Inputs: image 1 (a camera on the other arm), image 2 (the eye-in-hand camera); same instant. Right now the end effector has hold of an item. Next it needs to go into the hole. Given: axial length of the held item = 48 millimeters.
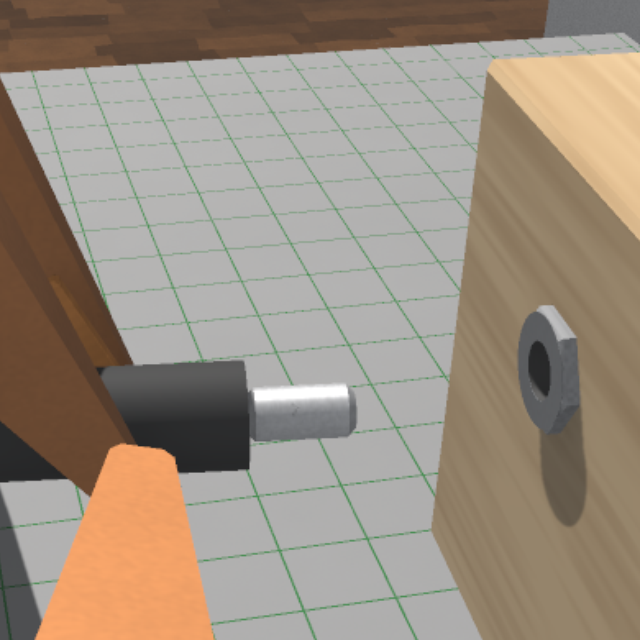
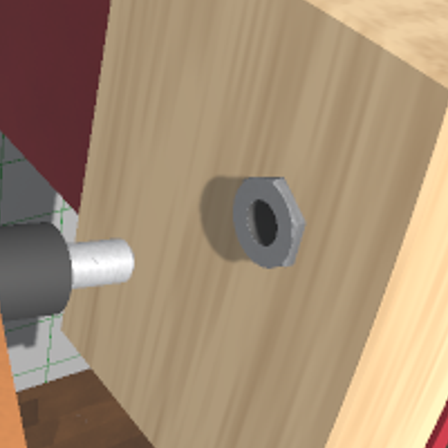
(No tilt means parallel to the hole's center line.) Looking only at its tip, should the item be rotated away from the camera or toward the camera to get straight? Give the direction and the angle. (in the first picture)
Away from the camera, 6°
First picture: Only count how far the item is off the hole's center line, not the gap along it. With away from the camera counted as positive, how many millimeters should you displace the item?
0.6 mm
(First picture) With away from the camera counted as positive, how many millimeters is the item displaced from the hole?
-0.6 mm
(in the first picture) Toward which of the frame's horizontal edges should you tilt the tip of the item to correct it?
Toward the top edge
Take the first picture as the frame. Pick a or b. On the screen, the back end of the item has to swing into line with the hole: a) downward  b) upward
a
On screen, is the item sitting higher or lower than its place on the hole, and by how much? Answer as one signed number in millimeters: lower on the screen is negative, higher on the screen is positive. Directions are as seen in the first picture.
-2.3 mm
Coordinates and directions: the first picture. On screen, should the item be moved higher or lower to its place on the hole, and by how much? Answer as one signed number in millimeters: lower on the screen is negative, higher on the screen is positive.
+2.3 mm
